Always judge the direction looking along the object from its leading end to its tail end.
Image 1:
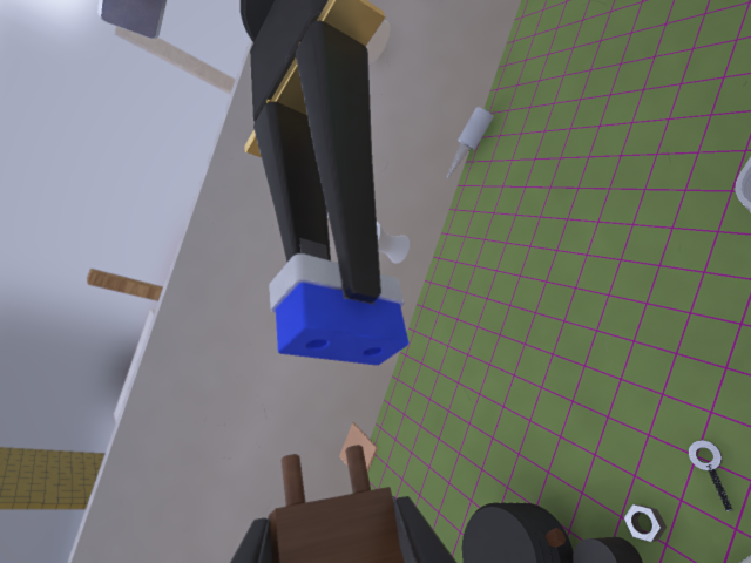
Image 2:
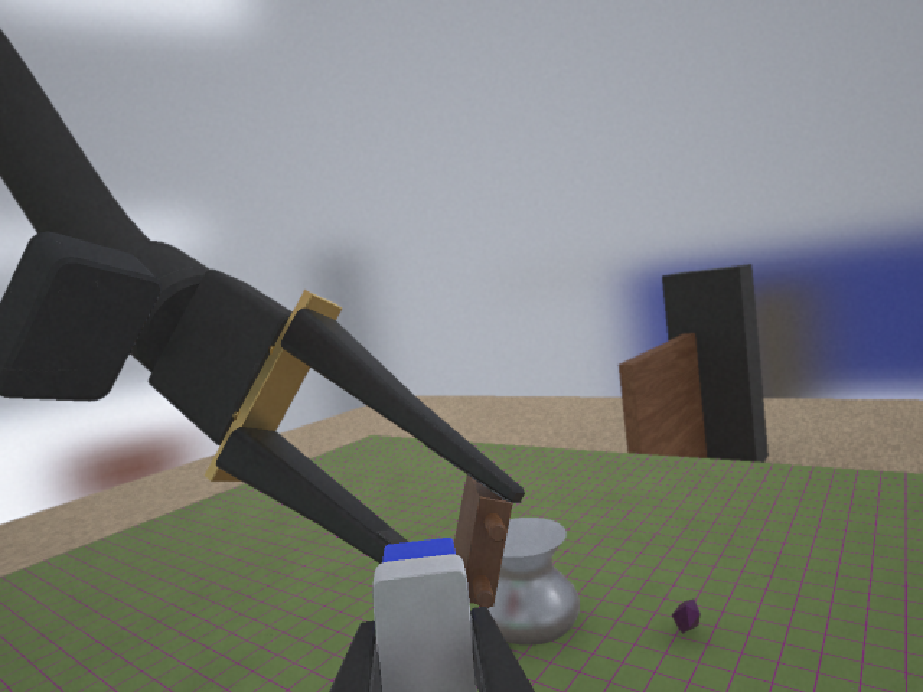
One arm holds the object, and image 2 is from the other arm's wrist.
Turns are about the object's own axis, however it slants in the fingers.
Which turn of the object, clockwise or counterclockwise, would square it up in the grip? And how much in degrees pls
clockwise, 17.4°

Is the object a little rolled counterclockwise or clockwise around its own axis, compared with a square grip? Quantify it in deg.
counterclockwise, 17.4°
